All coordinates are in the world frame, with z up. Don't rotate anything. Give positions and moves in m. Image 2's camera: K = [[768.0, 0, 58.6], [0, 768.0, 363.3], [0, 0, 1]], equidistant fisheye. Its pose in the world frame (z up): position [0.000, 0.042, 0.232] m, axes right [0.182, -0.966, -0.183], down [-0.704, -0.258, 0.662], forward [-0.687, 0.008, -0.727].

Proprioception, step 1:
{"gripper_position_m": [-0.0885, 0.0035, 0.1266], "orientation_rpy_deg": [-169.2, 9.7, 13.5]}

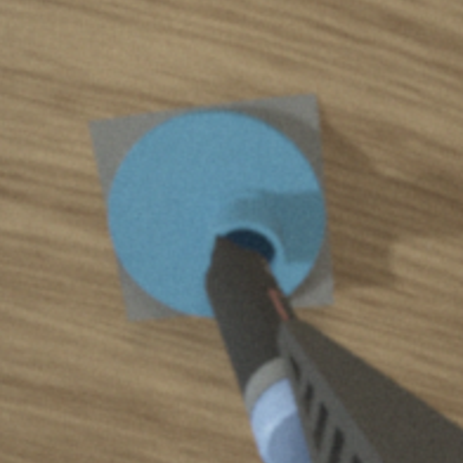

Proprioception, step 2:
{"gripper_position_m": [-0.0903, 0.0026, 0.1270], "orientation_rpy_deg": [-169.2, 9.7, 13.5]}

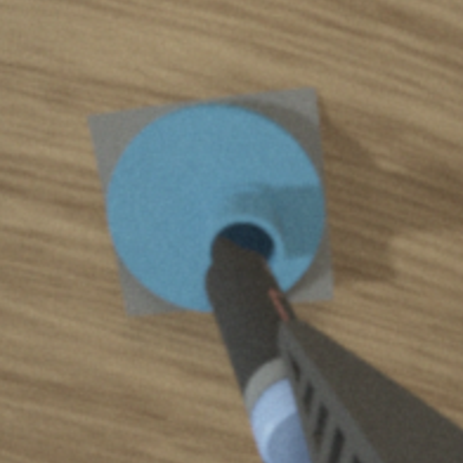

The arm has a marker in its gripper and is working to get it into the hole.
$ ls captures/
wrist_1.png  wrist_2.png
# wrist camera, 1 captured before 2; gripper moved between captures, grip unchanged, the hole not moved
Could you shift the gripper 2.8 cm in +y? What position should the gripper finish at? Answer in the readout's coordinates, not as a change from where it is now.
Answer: [-0.0903, 0.0306, 0.1270]

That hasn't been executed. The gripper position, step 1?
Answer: [-0.0885, 0.0035, 0.1266]
